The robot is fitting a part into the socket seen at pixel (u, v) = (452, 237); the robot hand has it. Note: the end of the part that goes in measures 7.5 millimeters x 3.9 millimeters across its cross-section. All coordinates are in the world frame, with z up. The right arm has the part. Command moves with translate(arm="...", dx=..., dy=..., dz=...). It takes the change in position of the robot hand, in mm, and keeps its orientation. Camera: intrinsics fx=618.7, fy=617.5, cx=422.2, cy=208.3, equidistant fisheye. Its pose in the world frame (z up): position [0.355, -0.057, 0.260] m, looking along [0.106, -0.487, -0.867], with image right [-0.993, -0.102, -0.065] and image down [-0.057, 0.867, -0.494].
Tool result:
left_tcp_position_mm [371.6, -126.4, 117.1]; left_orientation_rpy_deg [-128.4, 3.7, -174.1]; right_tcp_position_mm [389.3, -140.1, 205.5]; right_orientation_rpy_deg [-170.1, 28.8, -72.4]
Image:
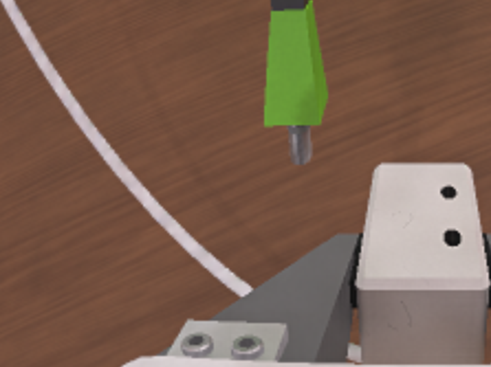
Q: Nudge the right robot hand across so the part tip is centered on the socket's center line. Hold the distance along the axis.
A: translate(arm="right", dx=-26.6, dy=-17.1, dz=-10.8)
